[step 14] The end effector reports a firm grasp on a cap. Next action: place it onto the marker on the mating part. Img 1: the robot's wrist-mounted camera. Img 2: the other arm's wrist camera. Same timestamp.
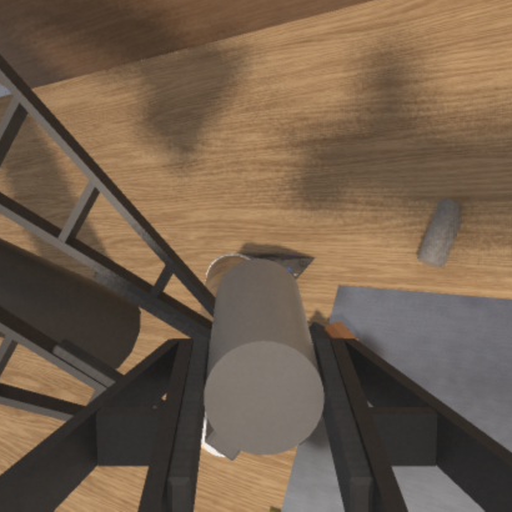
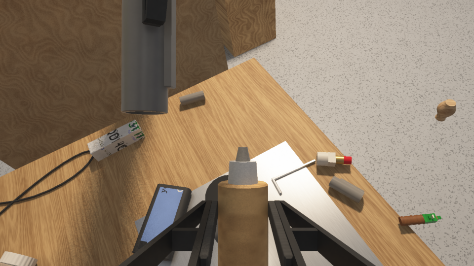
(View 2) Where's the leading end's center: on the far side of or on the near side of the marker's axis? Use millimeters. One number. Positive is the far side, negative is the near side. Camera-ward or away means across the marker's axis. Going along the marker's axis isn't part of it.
-6.4
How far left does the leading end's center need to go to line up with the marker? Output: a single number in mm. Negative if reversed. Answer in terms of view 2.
-34.2
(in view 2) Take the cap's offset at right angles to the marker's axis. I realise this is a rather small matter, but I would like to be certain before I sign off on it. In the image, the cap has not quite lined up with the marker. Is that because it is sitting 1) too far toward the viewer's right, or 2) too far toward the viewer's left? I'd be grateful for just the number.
2
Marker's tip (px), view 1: (223, 446)
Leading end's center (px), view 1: (258, 299)
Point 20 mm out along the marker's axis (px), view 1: (220, 503)
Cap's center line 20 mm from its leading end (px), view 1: (260, 339)
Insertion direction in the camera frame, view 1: [0.01, -0.14, 0.99]
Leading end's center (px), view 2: (145, 113)
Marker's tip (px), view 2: (242, 146)
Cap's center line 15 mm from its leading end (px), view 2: (145, 68)
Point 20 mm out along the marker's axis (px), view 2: (242, 93)
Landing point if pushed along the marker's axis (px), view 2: (144, 147)
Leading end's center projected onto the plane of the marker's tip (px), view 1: (257, 281)
